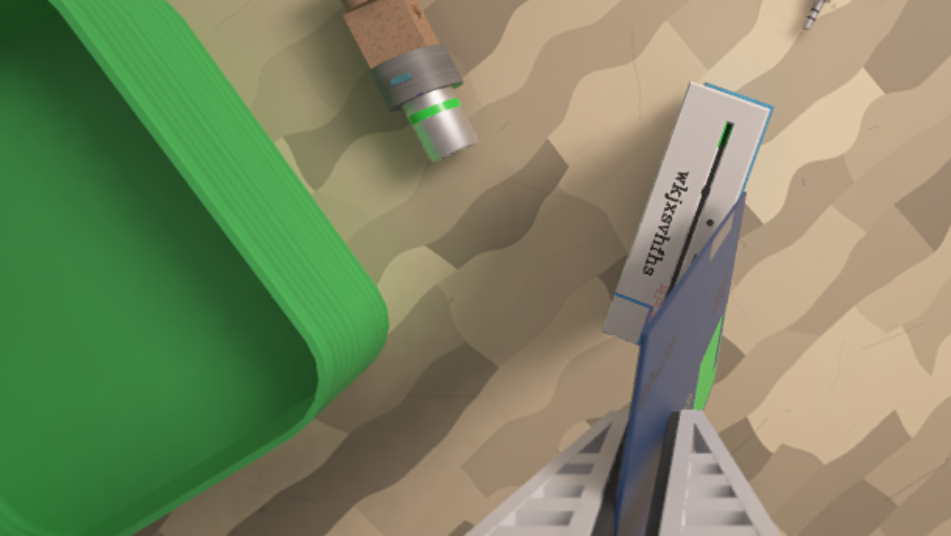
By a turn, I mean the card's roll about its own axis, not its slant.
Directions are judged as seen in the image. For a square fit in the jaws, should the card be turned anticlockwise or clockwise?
anticlockwise
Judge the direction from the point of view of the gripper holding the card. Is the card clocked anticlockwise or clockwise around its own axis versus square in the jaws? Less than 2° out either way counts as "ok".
clockwise
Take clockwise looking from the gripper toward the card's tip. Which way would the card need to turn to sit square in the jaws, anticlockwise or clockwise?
anticlockwise
